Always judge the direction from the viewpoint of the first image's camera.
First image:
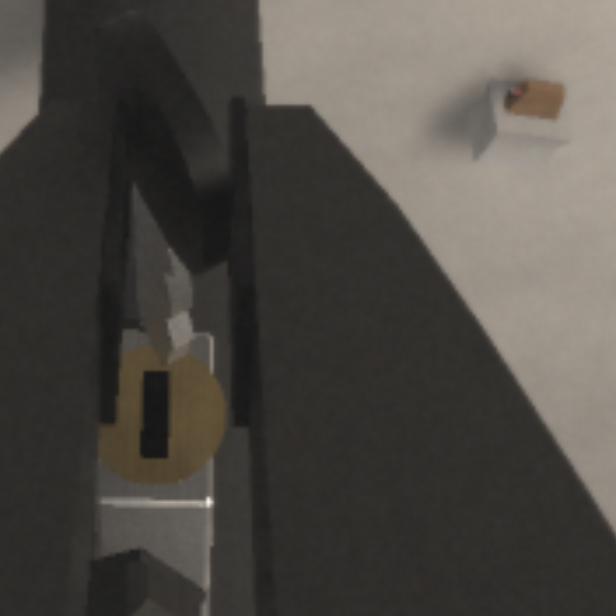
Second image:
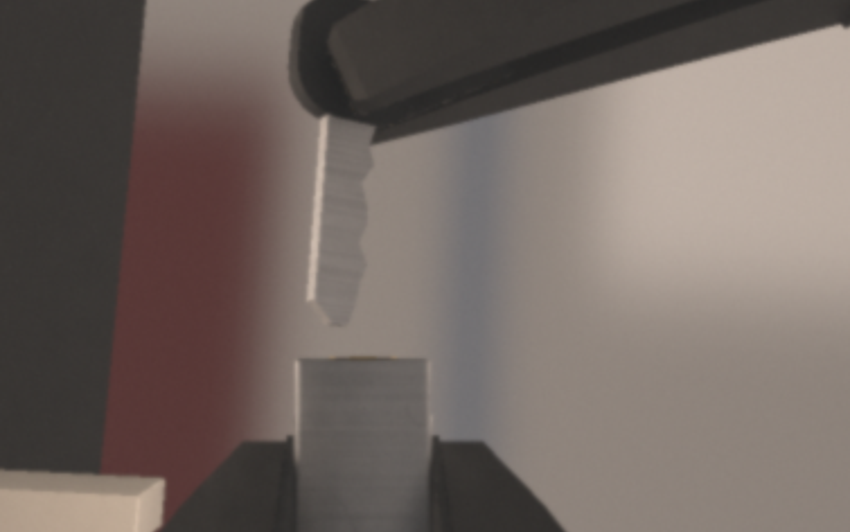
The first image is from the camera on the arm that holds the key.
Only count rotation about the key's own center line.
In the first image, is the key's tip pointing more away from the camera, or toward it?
away
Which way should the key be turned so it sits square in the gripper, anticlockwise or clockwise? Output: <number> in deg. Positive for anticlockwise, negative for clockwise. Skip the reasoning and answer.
-29
